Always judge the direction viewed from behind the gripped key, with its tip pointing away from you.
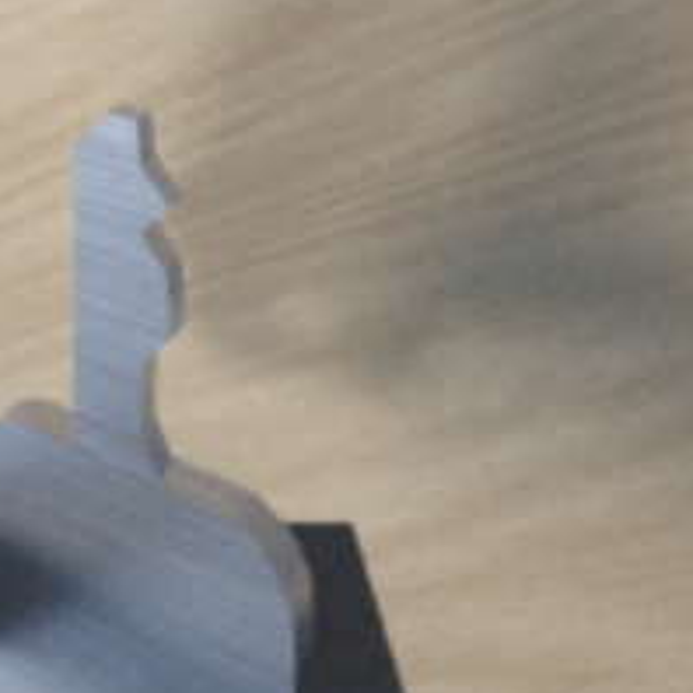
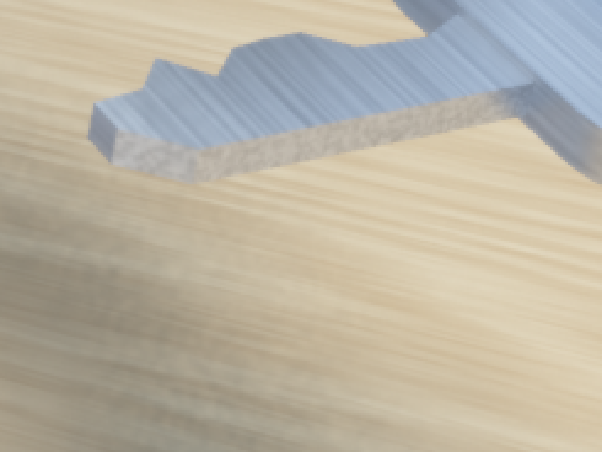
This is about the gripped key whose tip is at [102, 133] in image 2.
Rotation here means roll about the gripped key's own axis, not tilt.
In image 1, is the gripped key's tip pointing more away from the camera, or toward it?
Toward
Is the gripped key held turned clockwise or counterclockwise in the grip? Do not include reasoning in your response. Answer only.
Counterclockwise
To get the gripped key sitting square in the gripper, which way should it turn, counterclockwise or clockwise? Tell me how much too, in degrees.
Clockwise, 31.7°
